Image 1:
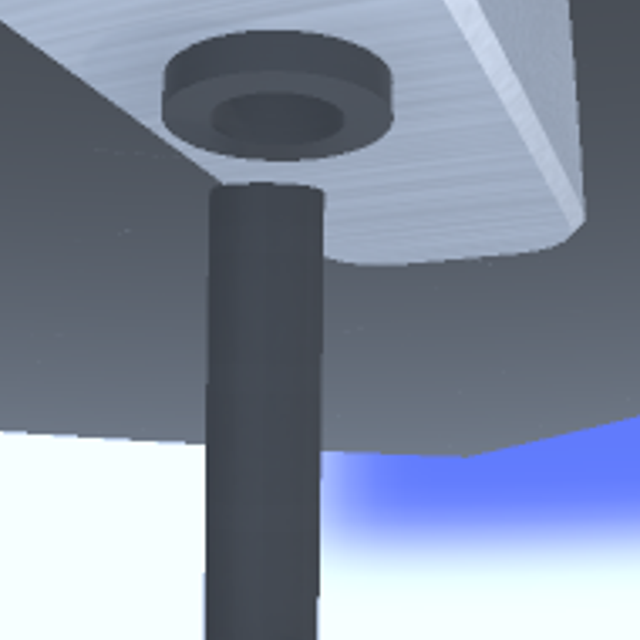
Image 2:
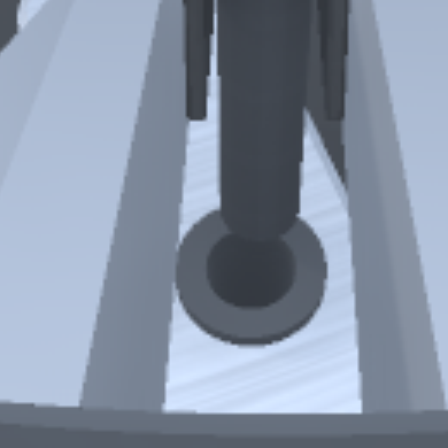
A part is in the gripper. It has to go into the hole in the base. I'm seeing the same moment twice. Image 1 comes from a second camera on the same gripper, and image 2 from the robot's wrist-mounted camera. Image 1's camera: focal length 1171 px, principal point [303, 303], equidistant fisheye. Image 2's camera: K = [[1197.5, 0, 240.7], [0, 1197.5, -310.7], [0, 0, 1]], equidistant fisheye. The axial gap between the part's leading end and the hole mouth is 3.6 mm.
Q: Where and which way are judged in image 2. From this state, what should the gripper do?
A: Tilt the part's rear end 11° to the near side, pivoting on its tip. Shift the part 0.9 mm left and 6.3 mm to the near side. Then slide it straight in.
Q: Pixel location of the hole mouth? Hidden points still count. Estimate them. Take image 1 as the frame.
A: [277, 120]
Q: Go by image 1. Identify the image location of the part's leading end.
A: [267, 191]
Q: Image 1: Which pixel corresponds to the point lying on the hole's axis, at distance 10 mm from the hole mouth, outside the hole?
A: [275, 244]
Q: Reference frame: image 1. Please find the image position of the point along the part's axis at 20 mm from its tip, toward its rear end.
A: [263, 438]
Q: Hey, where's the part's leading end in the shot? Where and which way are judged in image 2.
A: [259, 208]
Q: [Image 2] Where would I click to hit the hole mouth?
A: [251, 268]
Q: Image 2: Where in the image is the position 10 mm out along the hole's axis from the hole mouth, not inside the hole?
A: [251, 235]
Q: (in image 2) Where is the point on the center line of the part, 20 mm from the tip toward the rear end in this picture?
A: [262, 101]
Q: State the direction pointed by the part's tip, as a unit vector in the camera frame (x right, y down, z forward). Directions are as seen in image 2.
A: [0.00, 0.87, 0.50]
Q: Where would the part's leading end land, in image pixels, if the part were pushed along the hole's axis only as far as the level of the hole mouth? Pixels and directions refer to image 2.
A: [259, 221]
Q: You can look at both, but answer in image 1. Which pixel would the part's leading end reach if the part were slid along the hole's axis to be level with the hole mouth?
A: [267, 149]
